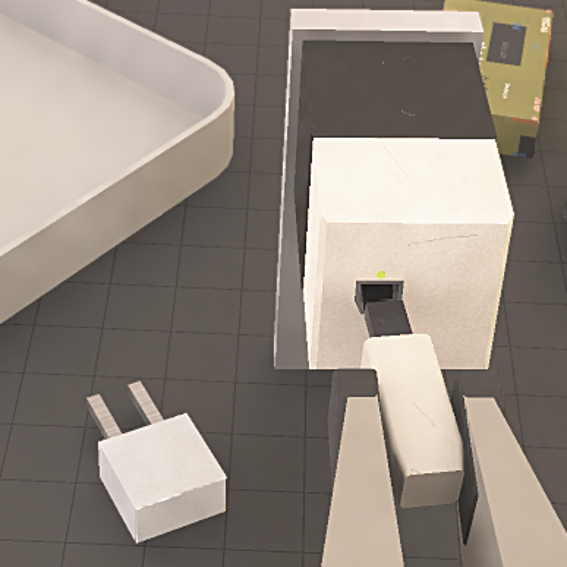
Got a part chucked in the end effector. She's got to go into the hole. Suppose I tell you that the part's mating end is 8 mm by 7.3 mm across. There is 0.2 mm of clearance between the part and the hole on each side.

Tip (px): (382, 312)
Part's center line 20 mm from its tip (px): (402, 383)
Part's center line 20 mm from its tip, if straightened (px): (391, 378)
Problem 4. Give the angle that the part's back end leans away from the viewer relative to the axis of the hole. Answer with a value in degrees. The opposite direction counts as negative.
6
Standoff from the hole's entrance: 0.59 cm
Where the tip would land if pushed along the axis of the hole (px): (380, 294)
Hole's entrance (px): (378, 297)
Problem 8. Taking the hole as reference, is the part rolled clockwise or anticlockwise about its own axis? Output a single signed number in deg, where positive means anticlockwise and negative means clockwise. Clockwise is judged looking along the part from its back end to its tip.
-1
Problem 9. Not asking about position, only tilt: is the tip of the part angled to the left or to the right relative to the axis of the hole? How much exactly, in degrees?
6° left
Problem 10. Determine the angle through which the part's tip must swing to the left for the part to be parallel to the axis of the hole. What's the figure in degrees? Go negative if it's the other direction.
-6
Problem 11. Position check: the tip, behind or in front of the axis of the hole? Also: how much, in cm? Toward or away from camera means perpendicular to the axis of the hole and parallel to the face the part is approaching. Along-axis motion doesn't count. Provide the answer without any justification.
0.07 cm in front
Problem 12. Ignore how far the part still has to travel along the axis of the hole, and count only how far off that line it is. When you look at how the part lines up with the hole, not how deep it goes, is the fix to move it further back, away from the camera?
Yes
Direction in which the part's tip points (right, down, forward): [-0.16, -0.67, 0.72]
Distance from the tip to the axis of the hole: 0.08 cm
